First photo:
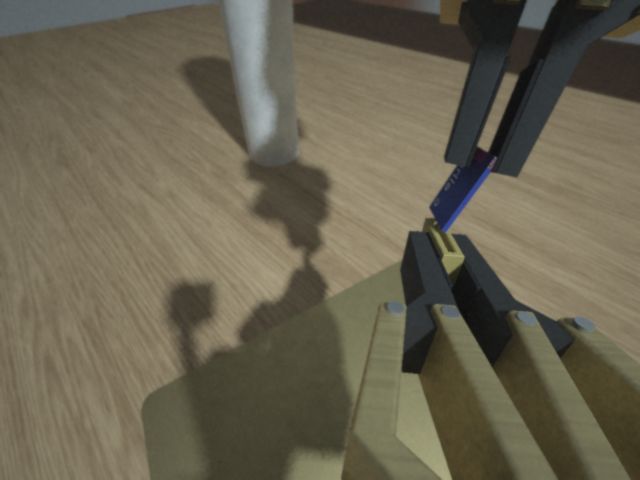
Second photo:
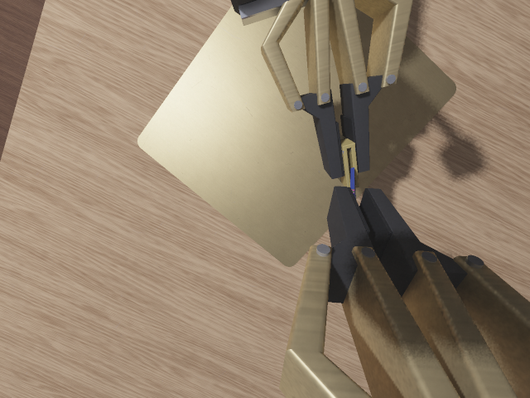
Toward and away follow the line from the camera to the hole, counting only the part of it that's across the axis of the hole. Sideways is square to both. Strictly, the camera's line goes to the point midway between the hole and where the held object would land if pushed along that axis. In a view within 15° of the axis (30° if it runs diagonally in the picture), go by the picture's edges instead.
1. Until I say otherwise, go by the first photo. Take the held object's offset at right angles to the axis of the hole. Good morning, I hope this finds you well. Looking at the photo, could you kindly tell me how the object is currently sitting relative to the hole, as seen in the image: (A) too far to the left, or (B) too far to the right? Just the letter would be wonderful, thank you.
A
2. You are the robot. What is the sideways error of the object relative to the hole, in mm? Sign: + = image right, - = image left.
-4.2 mm
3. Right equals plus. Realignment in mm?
4.2 mm
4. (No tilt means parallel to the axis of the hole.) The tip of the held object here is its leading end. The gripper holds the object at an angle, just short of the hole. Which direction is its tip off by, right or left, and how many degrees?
Left, 18 degrees
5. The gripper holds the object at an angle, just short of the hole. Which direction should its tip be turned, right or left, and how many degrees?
Right, 18 degrees
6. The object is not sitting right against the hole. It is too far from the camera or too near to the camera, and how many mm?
Too far from the camera, by 10.7 mm.
